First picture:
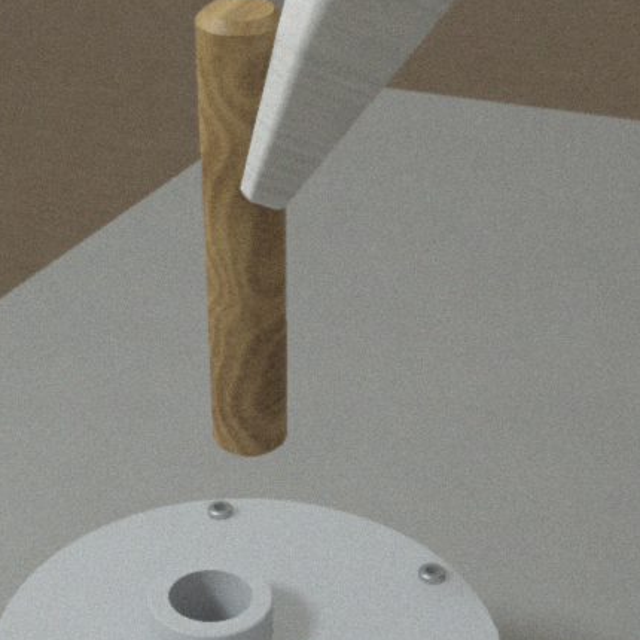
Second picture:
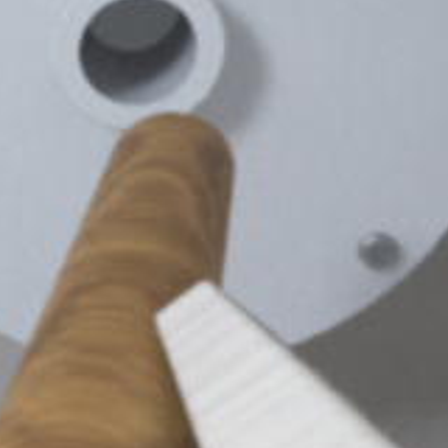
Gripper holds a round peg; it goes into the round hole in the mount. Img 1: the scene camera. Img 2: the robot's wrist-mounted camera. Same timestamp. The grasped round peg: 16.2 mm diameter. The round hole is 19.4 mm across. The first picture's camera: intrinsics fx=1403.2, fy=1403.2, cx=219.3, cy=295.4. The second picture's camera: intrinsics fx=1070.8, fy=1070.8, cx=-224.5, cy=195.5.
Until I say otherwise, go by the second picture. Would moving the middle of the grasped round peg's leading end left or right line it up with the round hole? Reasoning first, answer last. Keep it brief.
Tip at (172, 164), round hole at (136, 50)
Gap along the axis ≈ 41.3 mm
Pushed straight in, it lands at (159, 94)
Its miss has a component of 27.4 px right
Scale that way ≈ 6.09 px/mm
Offset = 27.4 / 6.09 = 4.5 mm
Answer: Left

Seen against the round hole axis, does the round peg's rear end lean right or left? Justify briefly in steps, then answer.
Tip at (172, 164)
50 mm back along its center line: (128, 325)
If it were straight, that would be at (200, 317)
The difference has a component of 70.2 px left
At about 10.86 px/mm, that's 70.2 / 10.86 = 6.5 mm
Its rear end leans asin(6.5 / 50) = 7° that way, so its tip points right
Answer: Left

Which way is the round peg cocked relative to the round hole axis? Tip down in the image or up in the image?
Up

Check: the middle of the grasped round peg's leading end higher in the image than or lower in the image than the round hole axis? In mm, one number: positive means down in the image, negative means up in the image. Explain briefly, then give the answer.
Tip at (172, 164), round hole at (136, 50)
Gap along the axis ≈ 41.3 mm
Pushed straight in, it lands at (159, 94)
Its miss has a component of 41.9 px down in the image
Scale that way ≈ 5.7 px/mm
Offset = 41.9 / 5.7 = 7.4 mm
Answer: 7.4

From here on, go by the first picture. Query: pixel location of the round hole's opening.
(210, 595)

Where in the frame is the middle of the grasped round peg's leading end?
(250, 439)

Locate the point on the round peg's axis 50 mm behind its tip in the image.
(245, 239)

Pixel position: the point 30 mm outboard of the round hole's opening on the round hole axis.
(210, 483)

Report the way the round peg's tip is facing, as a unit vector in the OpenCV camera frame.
[0.03, 0.84, 0.54]

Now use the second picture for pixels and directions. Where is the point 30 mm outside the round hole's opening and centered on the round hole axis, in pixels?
(142, 91)

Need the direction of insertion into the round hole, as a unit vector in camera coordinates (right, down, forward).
[0.28, -0.32, 0.90]

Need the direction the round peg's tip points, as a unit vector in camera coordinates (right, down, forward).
[0.40, -0.34, 0.85]

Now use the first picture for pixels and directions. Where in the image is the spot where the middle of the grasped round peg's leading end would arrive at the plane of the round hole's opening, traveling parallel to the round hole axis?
(248, 595)

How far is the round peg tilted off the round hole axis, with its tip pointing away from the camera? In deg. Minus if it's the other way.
8

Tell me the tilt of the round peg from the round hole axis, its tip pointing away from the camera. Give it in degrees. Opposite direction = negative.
8
